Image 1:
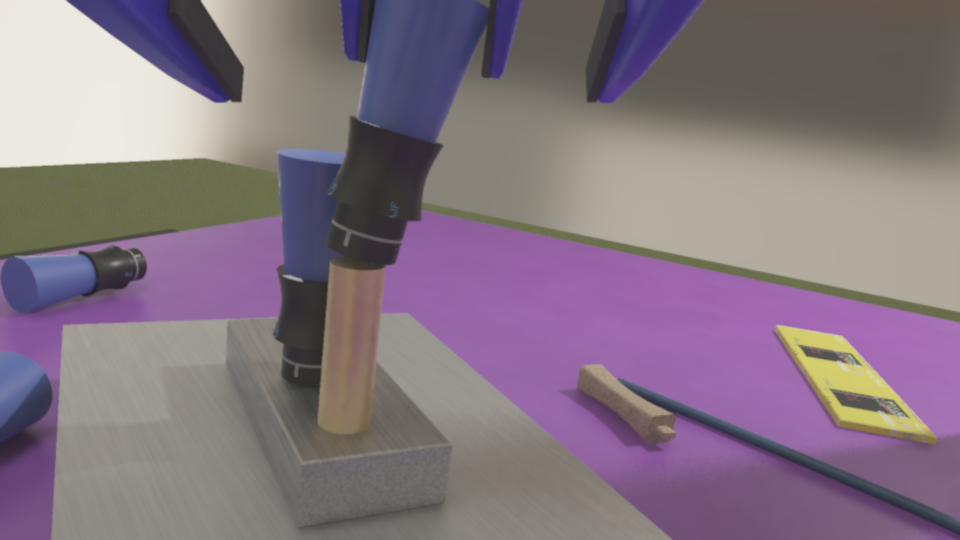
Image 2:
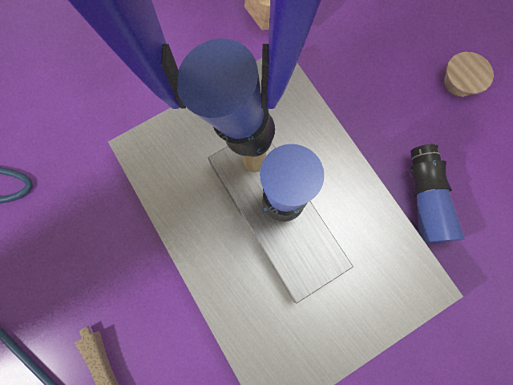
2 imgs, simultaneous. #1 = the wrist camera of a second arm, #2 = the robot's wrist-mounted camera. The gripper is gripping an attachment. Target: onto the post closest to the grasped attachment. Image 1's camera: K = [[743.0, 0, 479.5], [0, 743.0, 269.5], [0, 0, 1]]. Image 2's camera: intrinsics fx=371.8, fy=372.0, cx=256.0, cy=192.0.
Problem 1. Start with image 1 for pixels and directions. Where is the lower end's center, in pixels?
(360, 253)
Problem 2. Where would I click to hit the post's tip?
(358, 263)
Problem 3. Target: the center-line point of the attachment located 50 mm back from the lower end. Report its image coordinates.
(411, 81)
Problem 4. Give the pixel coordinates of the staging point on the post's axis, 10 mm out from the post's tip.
(361, 228)
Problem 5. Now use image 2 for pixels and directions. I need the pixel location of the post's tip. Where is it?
(254, 134)
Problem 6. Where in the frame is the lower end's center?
(254, 139)
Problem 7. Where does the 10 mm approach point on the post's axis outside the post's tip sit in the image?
(253, 127)
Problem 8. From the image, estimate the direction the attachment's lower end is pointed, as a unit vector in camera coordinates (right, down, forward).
[0.18, 0.17, 0.97]
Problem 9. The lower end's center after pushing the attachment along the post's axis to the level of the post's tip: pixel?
(254, 140)
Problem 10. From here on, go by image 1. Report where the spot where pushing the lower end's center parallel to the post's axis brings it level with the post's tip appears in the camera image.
(360, 260)
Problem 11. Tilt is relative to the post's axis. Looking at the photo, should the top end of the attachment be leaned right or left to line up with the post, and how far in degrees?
Left, 11°
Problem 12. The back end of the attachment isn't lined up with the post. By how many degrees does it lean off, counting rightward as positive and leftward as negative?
+11°
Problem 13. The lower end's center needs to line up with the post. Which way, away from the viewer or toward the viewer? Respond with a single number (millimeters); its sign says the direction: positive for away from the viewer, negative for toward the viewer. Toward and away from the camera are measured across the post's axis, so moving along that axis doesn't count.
-3.5
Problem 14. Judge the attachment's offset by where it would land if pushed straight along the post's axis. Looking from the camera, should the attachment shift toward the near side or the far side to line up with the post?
Near side
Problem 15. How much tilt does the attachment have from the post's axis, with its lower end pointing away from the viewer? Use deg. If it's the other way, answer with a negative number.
-1
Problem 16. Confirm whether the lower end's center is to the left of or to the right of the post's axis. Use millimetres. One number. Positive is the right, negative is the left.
0.6
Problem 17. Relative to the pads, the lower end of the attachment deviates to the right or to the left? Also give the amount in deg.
Left, 11°
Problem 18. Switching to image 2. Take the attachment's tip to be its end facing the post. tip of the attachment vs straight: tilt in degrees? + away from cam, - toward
+3°
